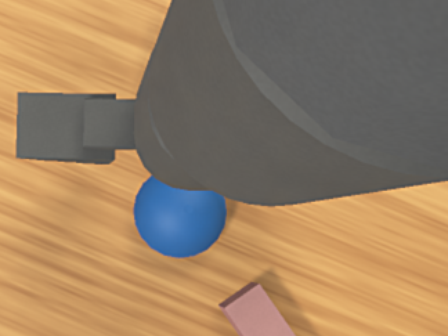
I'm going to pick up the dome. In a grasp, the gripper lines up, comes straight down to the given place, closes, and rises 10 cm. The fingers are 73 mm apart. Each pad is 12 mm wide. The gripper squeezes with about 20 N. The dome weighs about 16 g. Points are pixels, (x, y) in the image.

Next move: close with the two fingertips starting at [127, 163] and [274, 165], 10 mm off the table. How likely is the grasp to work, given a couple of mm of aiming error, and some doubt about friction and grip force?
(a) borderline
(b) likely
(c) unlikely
c
